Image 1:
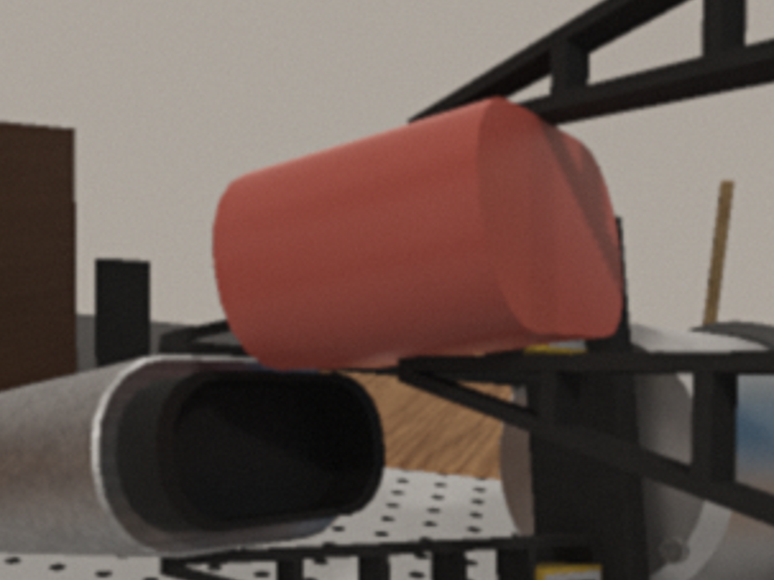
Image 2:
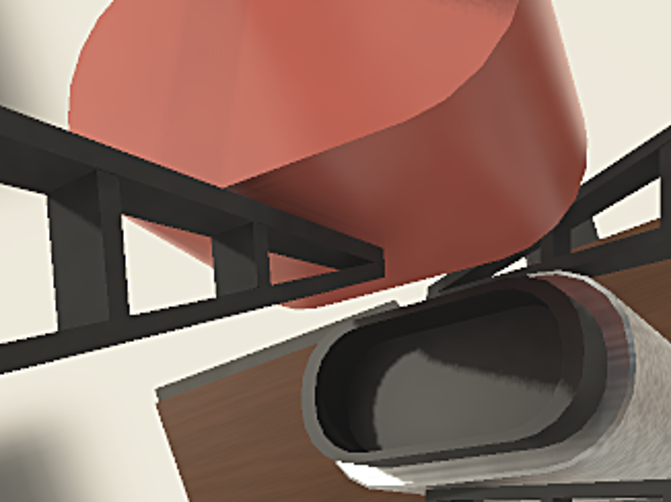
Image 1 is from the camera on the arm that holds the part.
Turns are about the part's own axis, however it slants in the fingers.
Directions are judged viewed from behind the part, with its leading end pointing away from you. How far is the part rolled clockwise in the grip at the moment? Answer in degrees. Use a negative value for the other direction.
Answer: -4

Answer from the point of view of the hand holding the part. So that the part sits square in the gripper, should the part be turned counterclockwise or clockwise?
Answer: Clockwise

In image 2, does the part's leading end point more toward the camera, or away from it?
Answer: Away

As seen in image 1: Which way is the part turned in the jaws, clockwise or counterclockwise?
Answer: Counterclockwise

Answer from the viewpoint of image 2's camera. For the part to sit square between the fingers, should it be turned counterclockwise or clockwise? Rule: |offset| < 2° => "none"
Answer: Clockwise
